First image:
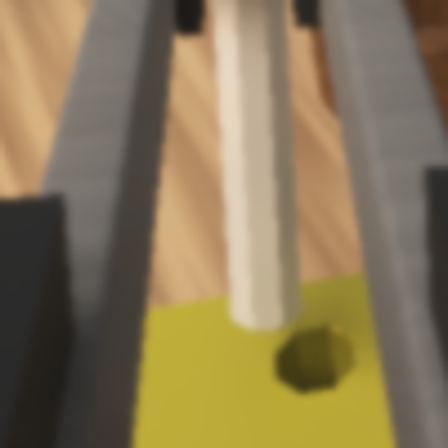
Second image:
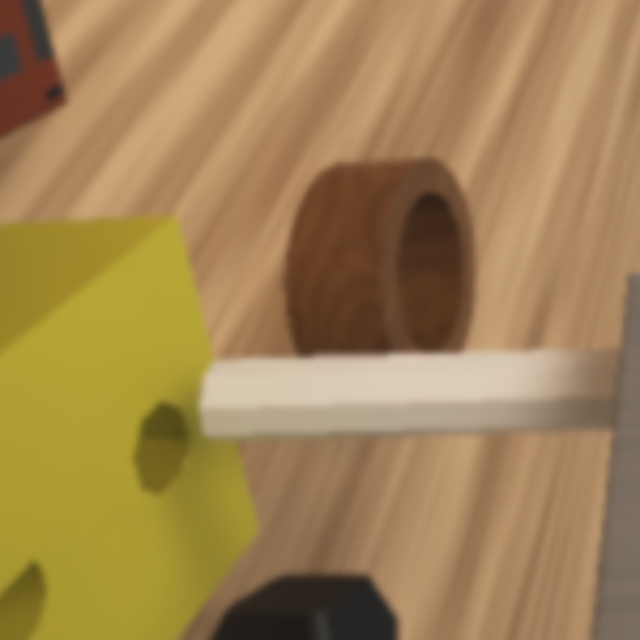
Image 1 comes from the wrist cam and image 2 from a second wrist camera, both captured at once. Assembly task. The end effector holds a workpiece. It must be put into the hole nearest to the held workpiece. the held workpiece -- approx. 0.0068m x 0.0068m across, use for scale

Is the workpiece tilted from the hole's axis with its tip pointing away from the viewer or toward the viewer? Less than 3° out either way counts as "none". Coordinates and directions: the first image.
toward
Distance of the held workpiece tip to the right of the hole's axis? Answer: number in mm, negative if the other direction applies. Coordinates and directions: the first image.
-3.8
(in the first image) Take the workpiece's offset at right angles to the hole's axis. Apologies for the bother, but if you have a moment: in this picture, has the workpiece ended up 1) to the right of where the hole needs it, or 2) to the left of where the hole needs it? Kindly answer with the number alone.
2
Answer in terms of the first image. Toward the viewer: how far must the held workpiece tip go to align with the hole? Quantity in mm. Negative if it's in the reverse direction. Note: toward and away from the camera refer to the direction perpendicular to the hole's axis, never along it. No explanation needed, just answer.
2.0
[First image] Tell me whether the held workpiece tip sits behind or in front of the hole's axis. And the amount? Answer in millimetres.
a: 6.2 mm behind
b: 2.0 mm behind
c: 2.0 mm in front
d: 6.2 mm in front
b
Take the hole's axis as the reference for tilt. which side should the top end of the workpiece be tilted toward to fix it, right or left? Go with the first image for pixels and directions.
left
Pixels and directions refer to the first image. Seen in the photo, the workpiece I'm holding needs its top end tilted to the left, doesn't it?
Yes
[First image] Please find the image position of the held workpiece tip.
x=266, y=311
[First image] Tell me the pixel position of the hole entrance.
x=314, y=358
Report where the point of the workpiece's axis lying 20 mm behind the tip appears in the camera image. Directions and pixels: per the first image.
x=256, y=119
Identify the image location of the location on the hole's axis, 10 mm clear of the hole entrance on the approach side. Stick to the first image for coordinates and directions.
x=300, y=278
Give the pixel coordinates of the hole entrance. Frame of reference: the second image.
x=162, y=448
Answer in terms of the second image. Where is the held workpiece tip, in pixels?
x=212, y=400
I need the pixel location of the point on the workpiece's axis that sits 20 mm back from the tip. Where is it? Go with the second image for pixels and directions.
x=425, y=394
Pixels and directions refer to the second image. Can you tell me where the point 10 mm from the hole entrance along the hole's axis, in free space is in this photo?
x=258, y=447
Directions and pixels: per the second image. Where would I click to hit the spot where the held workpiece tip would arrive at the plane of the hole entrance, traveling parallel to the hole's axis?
x=162, y=401
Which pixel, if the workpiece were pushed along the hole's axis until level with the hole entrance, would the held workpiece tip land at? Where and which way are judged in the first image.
x=274, y=352
